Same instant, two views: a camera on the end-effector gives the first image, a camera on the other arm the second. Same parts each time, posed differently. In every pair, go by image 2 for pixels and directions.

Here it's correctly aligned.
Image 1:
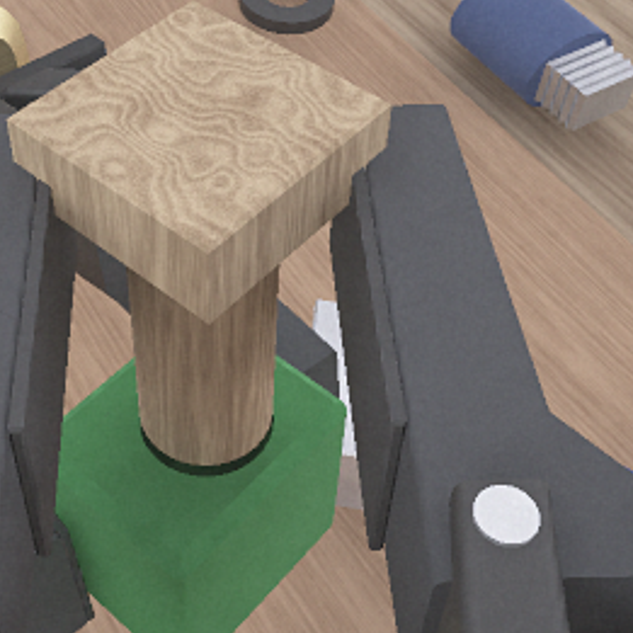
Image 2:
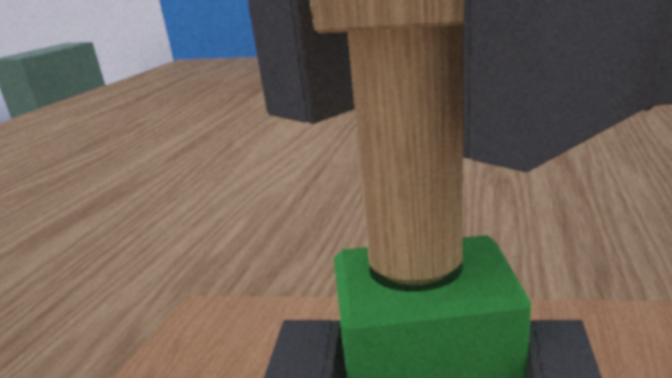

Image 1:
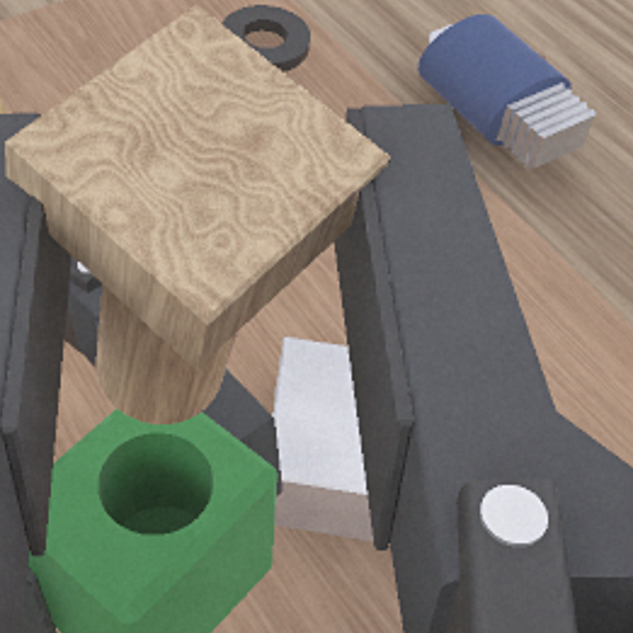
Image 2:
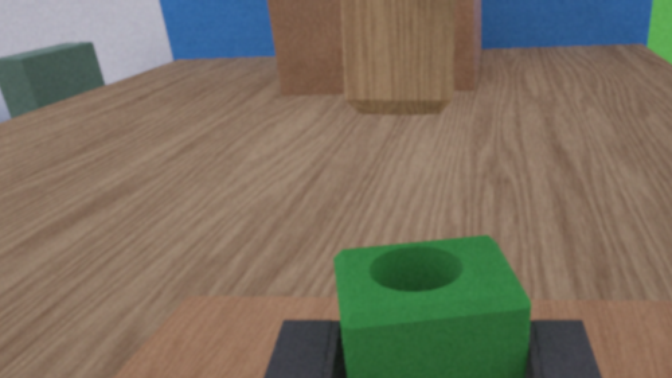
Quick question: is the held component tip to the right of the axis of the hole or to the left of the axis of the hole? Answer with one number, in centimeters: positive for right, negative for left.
-0.15
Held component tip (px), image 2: [399, 113]

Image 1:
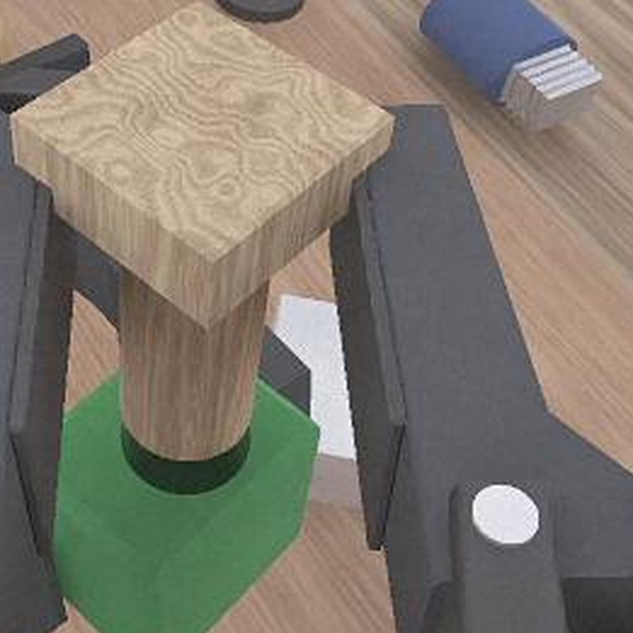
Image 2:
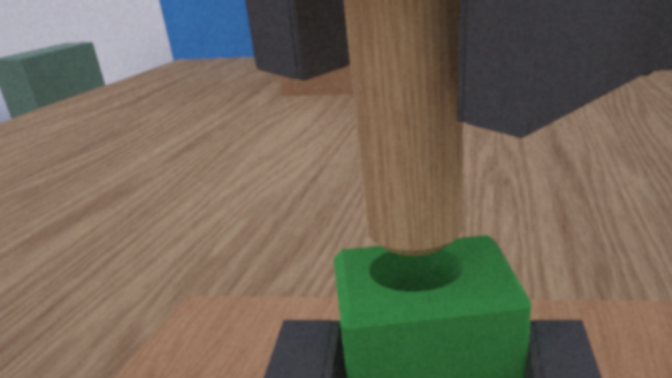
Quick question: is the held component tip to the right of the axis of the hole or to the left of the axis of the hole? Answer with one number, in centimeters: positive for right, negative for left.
0.01
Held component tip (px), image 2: [415, 238]

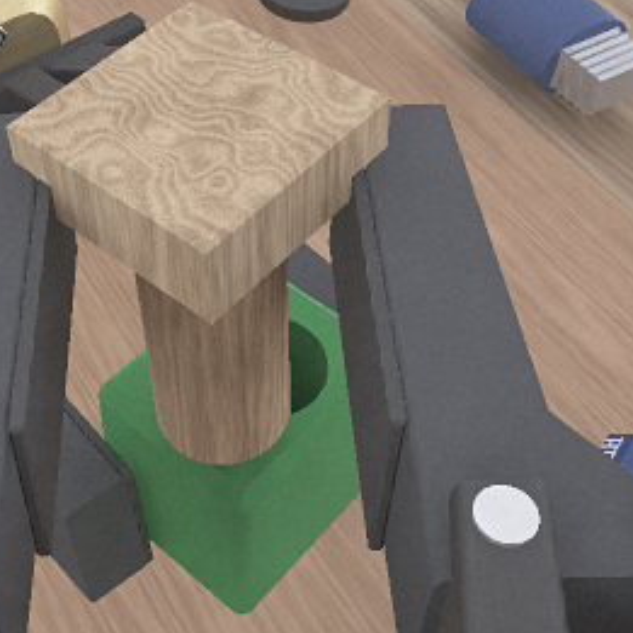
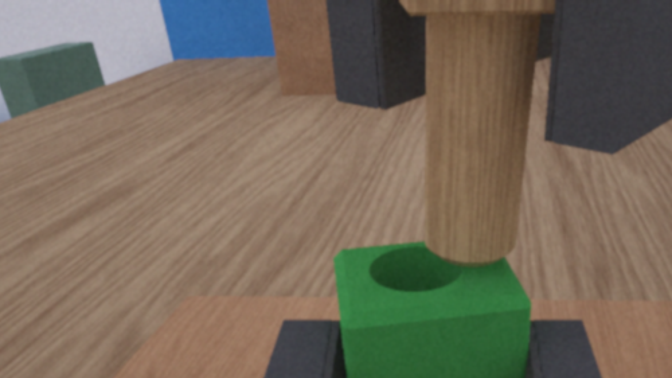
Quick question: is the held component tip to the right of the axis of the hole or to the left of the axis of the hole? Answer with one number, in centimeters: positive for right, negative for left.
0.96
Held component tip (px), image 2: [469, 249]
